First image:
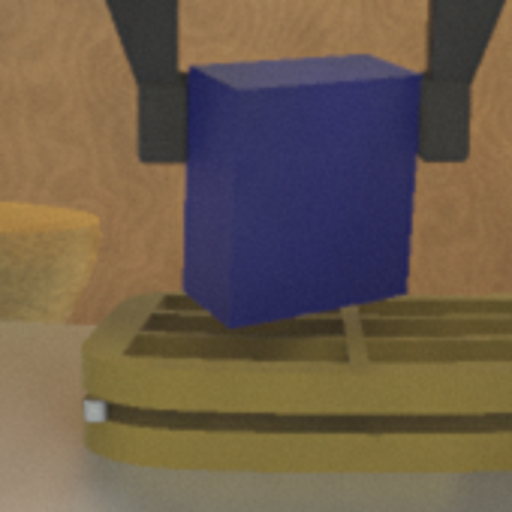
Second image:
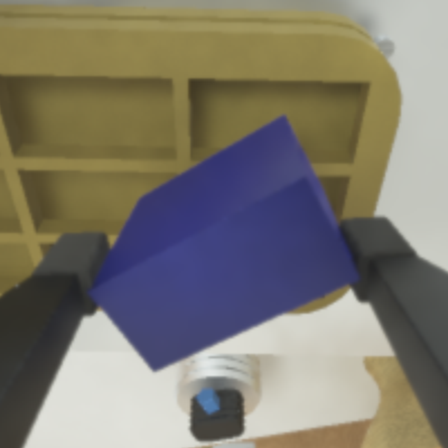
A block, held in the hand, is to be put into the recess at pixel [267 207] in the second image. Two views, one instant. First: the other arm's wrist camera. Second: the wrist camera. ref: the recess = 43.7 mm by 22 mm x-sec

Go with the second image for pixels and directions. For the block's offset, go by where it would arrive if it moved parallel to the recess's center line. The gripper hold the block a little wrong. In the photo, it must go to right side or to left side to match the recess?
Right side
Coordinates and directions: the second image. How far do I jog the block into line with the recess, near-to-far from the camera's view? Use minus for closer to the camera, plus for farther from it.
+12.0 mm
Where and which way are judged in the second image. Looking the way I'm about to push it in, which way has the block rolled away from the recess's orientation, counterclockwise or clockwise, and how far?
Counterclockwise, 32°.
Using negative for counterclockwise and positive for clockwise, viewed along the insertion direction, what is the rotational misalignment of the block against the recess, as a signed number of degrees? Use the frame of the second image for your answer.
-32°
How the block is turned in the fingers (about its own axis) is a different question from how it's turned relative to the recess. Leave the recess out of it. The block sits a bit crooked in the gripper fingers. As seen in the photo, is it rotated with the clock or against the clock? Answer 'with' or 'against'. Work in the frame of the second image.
against
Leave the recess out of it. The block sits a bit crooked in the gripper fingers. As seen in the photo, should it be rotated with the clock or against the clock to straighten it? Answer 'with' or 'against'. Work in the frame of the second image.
with
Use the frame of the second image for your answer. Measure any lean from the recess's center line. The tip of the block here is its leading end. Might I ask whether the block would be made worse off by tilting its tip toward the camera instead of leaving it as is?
No
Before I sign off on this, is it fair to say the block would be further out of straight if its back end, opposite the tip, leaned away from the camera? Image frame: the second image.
No
